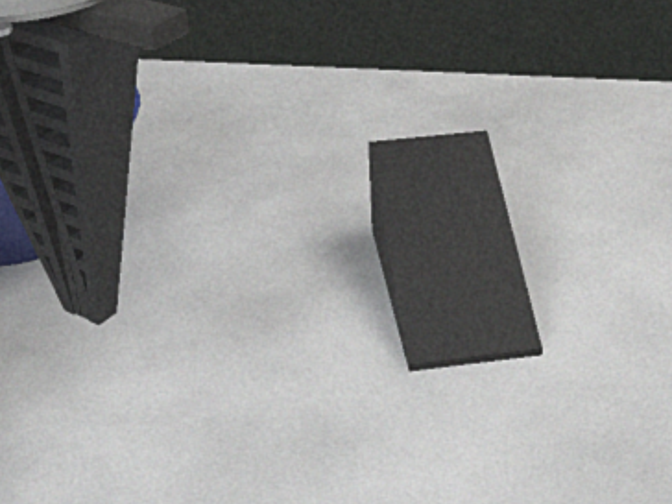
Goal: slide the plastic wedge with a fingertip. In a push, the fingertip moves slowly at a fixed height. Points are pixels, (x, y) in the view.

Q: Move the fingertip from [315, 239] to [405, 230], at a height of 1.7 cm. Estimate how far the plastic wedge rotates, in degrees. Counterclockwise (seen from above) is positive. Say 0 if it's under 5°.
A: 0
